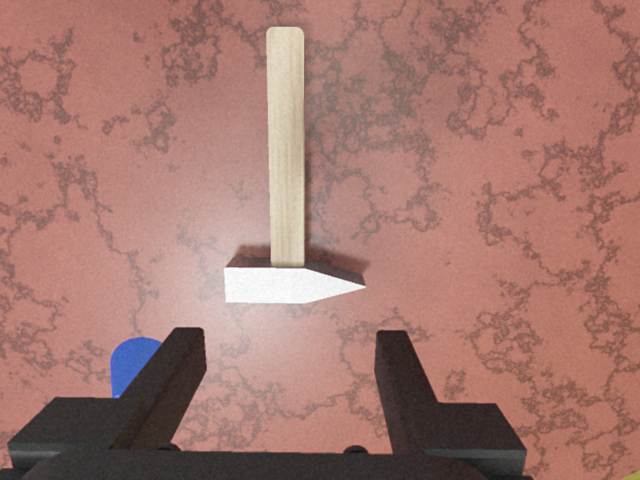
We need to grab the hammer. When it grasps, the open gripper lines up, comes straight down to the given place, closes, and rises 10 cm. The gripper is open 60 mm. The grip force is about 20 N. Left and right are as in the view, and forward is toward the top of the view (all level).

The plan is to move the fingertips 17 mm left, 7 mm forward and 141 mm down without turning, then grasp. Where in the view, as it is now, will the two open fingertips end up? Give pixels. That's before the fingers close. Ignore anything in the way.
(240, 234) and (323, 236)

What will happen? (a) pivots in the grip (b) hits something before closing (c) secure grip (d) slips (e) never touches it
e

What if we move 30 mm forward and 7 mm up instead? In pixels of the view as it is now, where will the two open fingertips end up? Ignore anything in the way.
(192, 276) and (381, 279)

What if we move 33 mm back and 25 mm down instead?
(228, 385) and (364, 387)

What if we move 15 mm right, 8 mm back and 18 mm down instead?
(256, 341) and (403, 343)

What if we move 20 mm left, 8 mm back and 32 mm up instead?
(103, 436) and (317, 439)
